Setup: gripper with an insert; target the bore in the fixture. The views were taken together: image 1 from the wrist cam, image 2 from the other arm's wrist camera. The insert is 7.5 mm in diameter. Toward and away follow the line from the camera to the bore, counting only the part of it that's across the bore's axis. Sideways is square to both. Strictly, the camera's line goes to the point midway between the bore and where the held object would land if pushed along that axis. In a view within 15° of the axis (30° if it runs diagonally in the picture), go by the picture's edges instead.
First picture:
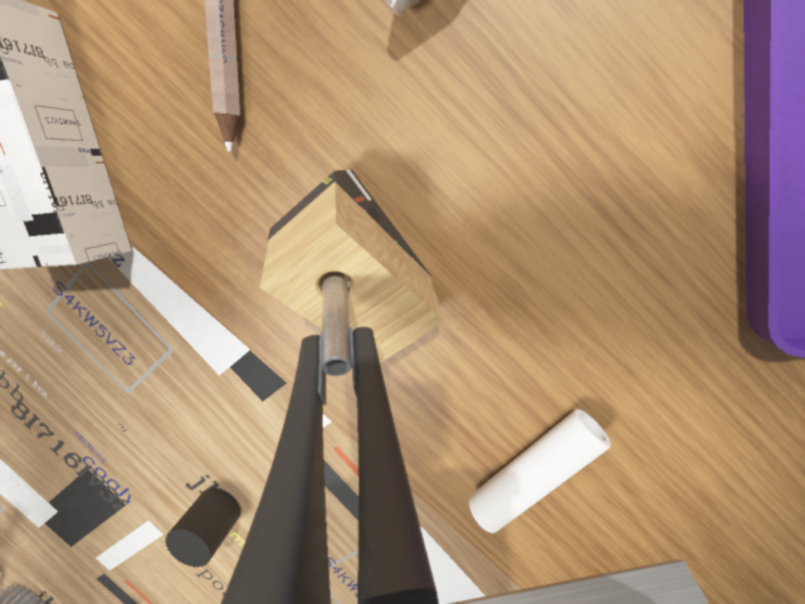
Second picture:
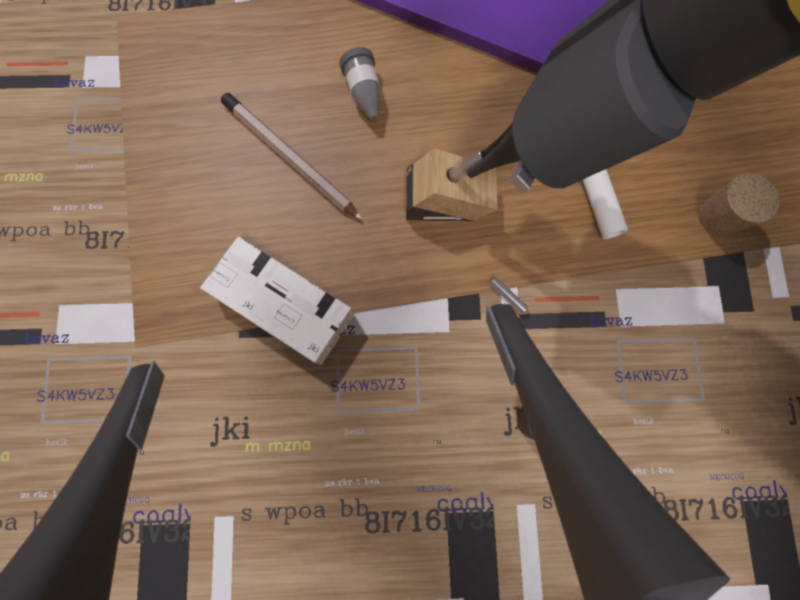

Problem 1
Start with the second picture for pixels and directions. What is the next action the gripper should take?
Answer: It's lined up and straight, so guide it straight in.
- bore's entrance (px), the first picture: (335, 286)
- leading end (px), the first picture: (335, 286)
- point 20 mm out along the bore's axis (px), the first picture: (336, 333)
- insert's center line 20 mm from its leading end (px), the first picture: (335, 334)
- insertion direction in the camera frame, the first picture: [-0.14, -0.66, 0.74]
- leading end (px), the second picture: (453, 174)
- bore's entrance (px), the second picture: (453, 175)
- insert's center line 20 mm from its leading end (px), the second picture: (472, 162)
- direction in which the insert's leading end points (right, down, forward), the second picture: [-0.50, 0.16, 0.85]
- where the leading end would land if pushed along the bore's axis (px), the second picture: (453, 175)
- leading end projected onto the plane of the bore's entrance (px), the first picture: (335, 285)
